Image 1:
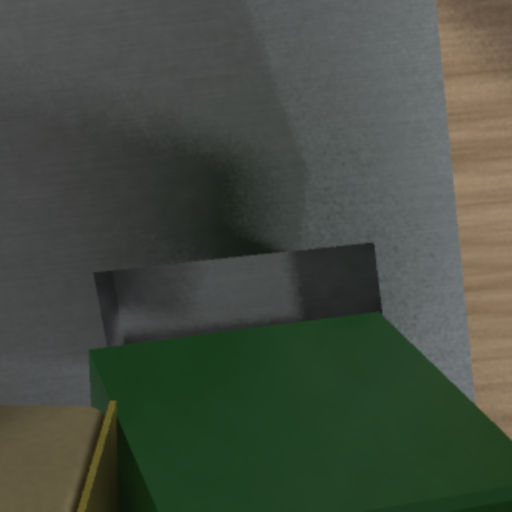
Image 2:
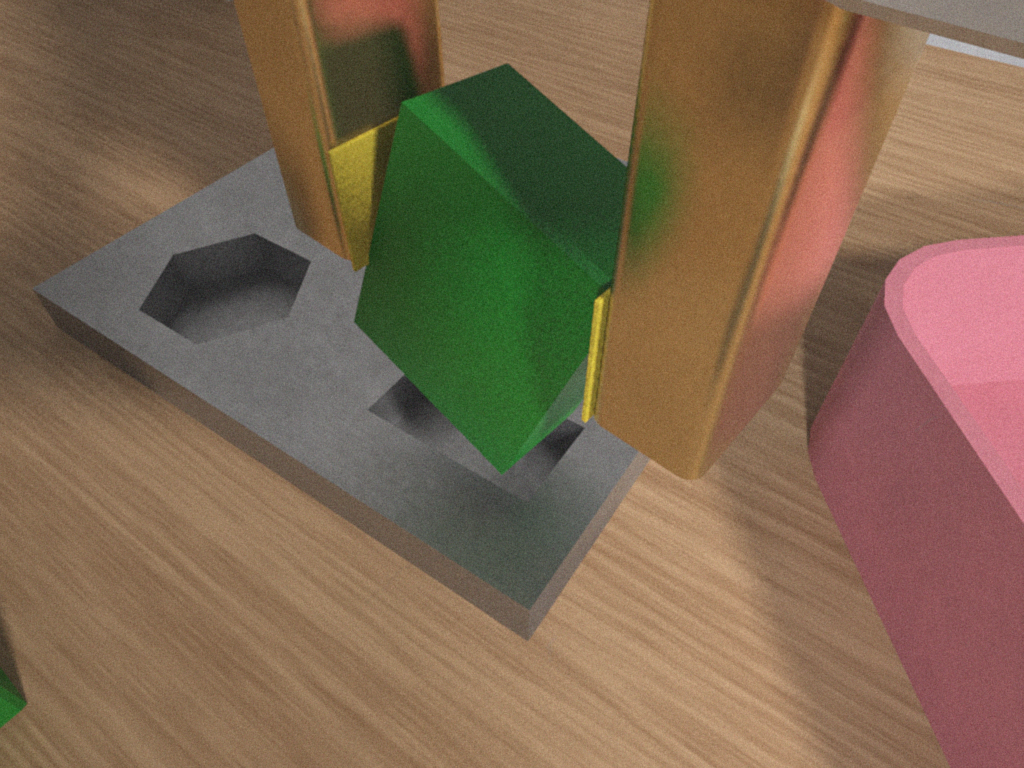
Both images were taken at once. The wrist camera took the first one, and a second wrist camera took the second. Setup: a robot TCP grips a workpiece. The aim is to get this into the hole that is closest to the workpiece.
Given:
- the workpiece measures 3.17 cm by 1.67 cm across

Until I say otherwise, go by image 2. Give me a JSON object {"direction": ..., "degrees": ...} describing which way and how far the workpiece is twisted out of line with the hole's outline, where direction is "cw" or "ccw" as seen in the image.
{"direction": "cw", "degrees": 7}

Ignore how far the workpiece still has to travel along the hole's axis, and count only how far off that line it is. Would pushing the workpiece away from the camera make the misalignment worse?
No

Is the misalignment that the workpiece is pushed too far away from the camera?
No

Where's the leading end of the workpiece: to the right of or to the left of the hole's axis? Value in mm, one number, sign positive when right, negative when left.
-1.2

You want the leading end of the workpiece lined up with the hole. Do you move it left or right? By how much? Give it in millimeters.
1.2 mm right

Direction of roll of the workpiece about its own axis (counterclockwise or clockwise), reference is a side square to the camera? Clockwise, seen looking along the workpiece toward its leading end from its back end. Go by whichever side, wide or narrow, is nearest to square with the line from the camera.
Clockwise

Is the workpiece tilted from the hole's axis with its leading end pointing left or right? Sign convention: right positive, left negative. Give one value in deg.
-17

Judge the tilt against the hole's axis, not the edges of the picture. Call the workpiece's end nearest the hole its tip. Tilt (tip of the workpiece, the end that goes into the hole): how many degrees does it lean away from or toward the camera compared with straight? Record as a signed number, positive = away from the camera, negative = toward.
10°
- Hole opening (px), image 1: x=243, y=325
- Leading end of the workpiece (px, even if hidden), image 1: x=237, y=400
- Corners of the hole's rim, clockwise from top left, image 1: x=93, y=272, x=374, y=242, x=390, y=378, x=118, y=405
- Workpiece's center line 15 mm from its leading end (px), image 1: x=278, y=463
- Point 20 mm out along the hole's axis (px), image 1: x=231, y=417
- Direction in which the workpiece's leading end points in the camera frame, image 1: [-0.30, -0.20, 0.93]
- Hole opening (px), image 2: x=474, y=418
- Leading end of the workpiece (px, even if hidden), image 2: x=463, y=370
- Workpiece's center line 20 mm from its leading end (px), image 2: x=502, y=289
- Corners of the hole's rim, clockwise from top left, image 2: x=367, y=410, x=431, y=349, x=584, y=427, x=527, y=502
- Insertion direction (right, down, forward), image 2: [0.00, 0.67, 0.74]
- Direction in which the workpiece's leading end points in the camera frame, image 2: [-0.31, 0.52, 0.79]
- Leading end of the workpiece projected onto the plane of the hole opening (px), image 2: x=468, y=426
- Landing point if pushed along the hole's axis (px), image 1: x=245, y=340
